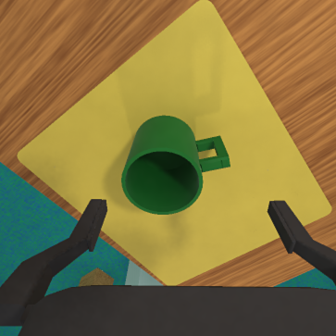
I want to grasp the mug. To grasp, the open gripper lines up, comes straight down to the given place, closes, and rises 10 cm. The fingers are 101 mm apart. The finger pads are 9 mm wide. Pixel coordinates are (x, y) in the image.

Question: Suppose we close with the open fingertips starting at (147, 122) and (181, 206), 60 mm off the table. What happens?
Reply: It's held firmly, and lifts cleanly.
